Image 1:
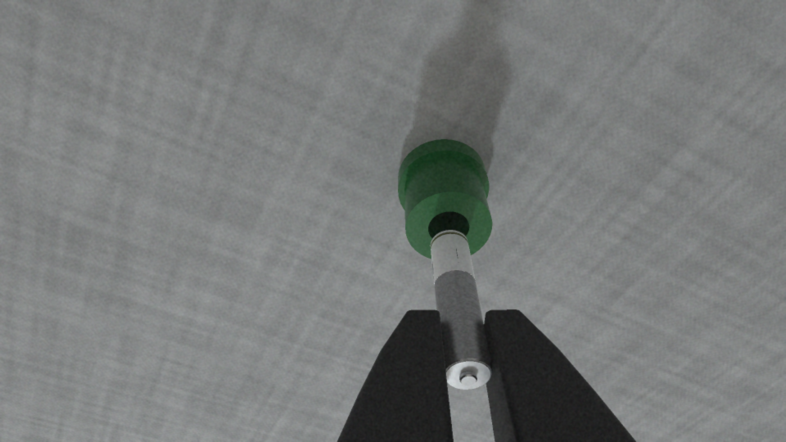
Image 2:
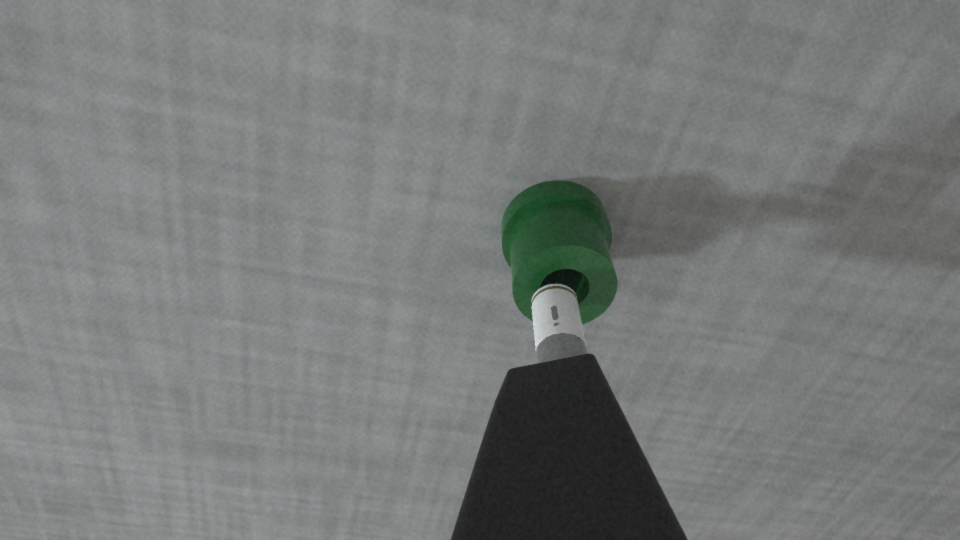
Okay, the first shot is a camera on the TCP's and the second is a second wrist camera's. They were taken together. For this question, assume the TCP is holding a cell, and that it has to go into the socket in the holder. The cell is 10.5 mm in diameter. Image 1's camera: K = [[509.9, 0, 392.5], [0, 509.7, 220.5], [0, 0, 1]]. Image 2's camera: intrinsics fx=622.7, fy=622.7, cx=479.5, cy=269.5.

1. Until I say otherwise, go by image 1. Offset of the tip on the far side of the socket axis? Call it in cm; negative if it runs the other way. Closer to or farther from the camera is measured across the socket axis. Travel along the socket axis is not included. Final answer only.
0.28
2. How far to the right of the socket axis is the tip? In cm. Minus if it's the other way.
-0.05
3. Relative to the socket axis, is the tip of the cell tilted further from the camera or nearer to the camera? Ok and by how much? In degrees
0°
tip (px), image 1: (449, 244)
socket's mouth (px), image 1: (448, 228)
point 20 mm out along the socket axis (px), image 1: (455, 276)
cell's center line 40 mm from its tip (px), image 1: (465, 360)
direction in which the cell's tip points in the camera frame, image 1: [0.00, -0.59, 0.81]
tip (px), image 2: (553, 300)
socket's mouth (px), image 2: (564, 288)
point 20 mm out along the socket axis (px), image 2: (575, 348)
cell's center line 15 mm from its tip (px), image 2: (560, 345)
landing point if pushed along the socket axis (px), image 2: (552, 291)
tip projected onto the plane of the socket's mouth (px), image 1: (448, 236)
